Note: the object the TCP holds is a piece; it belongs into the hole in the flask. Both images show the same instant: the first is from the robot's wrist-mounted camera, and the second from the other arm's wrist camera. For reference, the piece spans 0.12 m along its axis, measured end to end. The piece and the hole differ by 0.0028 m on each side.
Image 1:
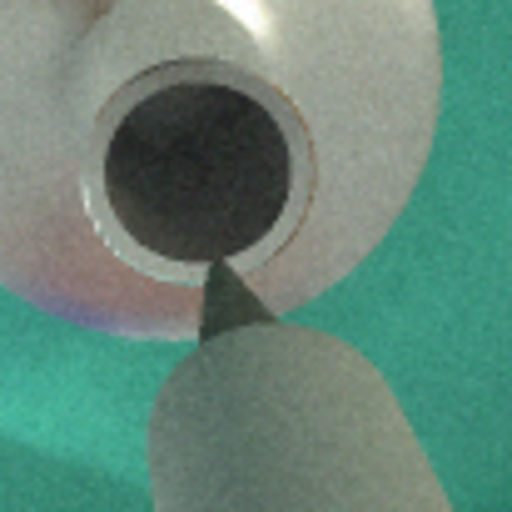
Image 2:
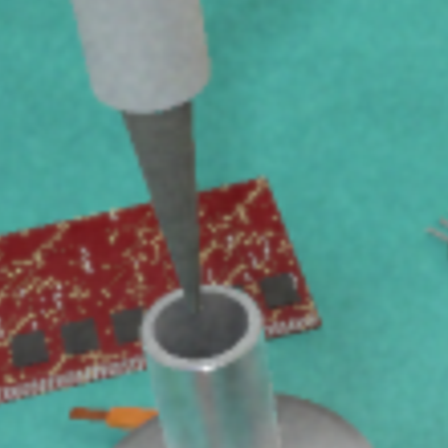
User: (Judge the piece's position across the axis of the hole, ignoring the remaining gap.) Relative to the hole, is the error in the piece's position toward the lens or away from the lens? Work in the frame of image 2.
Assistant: Toward the lens

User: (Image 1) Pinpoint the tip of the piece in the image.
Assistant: (219, 273)

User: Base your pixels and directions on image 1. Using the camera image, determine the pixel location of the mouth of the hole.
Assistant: (197, 173)

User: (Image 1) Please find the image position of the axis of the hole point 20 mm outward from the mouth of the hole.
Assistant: (214, 223)

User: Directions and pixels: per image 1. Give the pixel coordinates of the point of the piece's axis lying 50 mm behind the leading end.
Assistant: (279, 460)

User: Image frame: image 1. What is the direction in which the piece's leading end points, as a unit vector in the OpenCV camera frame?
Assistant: [0.14, -0.17, 0.97]

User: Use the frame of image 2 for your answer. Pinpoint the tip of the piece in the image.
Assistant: (195, 308)

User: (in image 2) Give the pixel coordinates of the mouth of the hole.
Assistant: (201, 324)

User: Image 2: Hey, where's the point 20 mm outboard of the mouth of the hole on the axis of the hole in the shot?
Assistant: (184, 240)

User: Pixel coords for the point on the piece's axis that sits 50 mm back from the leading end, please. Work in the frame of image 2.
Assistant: (147, 59)

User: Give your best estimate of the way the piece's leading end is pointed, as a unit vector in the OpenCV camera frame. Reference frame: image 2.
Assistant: [0.06, 0.67, 0.74]

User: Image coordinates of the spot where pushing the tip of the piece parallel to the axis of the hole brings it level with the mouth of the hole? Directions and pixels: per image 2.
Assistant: (204, 352)

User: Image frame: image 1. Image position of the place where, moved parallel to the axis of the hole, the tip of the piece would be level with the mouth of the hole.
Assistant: (209, 244)

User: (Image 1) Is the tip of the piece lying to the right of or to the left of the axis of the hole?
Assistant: Right
